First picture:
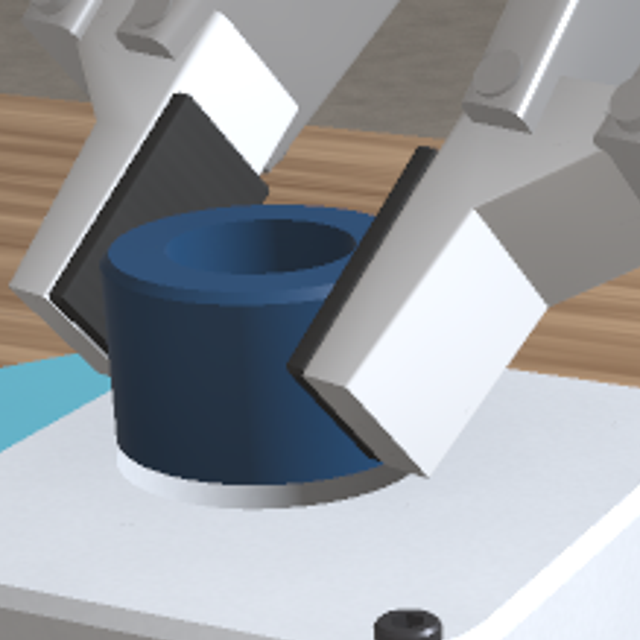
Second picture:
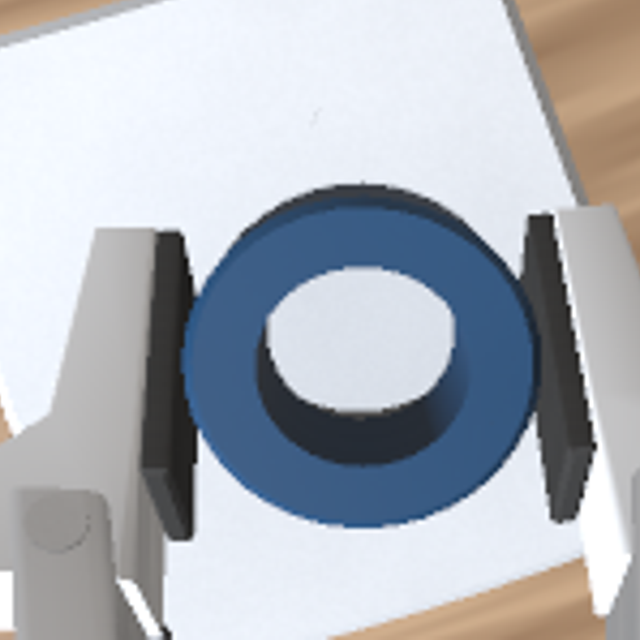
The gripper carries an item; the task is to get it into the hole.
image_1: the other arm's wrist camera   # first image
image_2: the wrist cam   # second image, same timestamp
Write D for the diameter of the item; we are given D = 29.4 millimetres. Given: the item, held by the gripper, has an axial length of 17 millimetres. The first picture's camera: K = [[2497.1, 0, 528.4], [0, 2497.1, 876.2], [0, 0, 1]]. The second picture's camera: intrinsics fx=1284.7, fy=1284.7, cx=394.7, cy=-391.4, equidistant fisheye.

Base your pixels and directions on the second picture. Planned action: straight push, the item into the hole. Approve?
Yes. It's lined up and straight, so push it straight in.

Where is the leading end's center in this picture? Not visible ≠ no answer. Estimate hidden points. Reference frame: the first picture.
(272, 428)

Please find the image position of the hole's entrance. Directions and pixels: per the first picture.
(273, 450)

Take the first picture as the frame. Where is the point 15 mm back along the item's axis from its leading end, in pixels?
(262, 272)

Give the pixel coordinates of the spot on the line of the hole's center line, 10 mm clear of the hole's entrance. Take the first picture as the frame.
(266, 348)

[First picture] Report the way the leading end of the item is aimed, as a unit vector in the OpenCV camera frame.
[0.01, 0.86, 0.51]

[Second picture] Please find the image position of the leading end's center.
(360, 332)

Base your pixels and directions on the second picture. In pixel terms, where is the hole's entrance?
(360, 327)

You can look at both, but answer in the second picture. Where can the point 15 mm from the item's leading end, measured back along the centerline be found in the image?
(362, 363)

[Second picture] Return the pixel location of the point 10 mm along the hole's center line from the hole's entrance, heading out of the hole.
(361, 346)

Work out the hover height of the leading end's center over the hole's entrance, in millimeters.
2.2 mm

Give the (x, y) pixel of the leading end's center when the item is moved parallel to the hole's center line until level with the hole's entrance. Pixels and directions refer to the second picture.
(360, 328)

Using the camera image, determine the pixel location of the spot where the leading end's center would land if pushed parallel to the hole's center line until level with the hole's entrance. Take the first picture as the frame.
(273, 450)
